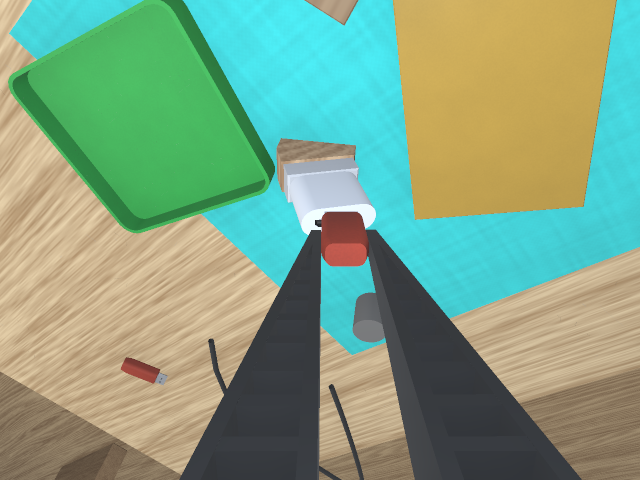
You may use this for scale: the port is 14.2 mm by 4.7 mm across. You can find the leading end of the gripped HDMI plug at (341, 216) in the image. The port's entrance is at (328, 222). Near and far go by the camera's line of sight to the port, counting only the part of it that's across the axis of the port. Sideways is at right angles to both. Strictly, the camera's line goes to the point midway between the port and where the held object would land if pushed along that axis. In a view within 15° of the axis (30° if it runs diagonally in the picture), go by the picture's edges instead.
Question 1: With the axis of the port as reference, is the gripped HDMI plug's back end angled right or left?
Left

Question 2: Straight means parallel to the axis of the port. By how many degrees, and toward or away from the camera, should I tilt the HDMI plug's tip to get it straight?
23 degrees, toward the camera.

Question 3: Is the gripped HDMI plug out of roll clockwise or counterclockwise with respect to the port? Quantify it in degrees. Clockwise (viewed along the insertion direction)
0°

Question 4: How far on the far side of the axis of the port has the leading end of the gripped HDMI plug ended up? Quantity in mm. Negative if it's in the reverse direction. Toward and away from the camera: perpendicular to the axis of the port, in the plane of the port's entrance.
-23

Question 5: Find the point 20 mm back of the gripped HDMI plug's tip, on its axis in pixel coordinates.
(343, 232)

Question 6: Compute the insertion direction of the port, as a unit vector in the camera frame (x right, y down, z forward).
[-0.24, -0.62, 0.75]

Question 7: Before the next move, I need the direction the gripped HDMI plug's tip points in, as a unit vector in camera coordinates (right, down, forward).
[0.01, -0.35, 0.94]

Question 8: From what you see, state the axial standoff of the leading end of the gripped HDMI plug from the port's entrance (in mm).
27

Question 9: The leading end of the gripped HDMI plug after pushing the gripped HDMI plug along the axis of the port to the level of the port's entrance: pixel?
(325, 183)
